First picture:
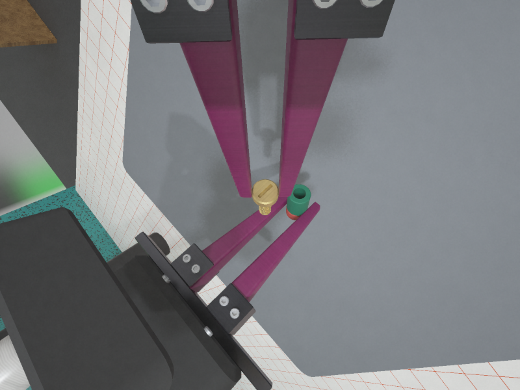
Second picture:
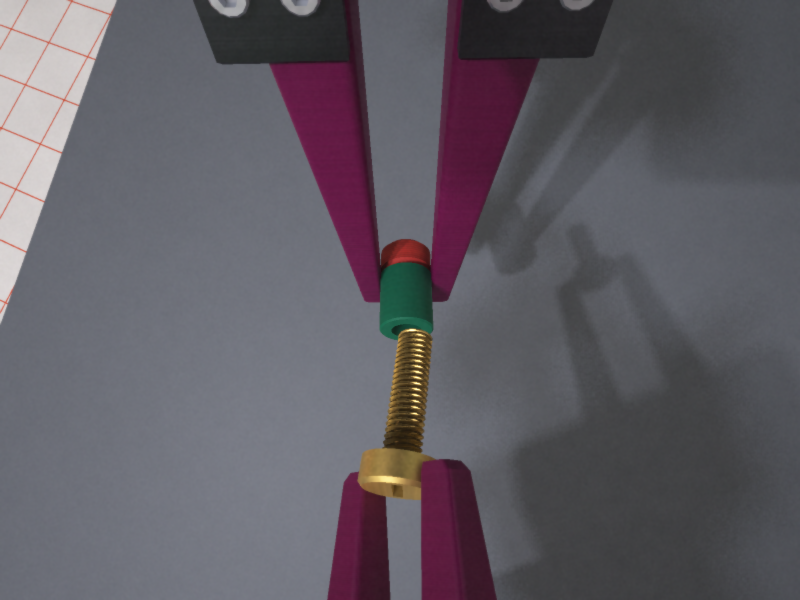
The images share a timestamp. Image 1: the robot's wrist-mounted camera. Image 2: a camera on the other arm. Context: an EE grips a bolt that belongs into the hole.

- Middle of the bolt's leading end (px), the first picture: [264, 209]
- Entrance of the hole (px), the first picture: [299, 193]
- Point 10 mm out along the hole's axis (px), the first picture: [301, 183]
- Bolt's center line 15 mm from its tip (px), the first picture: [265, 199]
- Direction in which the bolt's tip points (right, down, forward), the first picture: [0.01, 0.37, 0.93]
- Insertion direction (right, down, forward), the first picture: [0.03, 0.51, 0.86]
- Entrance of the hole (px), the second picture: [406, 330]
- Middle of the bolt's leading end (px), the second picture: [415, 336]
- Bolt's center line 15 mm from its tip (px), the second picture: [405, 422]
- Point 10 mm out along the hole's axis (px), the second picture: [406, 370]
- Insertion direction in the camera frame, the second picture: [0.00, -0.87, 0.49]
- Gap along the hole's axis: 13.6 mm
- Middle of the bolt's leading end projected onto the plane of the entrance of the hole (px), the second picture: [414, 270]
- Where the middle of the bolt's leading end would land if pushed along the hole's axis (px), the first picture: [265, 221]
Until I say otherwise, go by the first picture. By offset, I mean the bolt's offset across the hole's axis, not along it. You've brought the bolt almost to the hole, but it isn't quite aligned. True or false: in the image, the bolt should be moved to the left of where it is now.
False
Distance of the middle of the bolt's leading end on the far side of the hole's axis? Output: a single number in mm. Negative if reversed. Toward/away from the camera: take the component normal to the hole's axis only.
-19.9
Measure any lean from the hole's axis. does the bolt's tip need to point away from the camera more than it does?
no
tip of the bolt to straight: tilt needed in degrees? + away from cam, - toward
-9.0°
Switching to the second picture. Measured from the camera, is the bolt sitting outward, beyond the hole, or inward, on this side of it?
Inward
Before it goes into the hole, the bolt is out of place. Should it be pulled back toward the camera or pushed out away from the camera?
Pushed out
